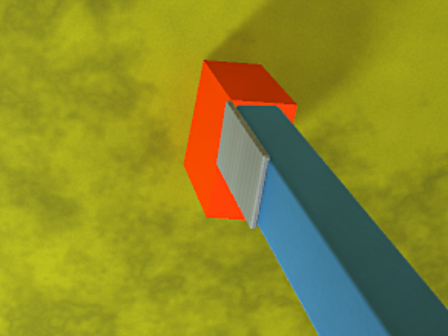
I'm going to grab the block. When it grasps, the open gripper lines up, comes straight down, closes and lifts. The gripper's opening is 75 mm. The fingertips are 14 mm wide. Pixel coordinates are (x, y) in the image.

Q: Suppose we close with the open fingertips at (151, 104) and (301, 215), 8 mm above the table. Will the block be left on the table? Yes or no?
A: No
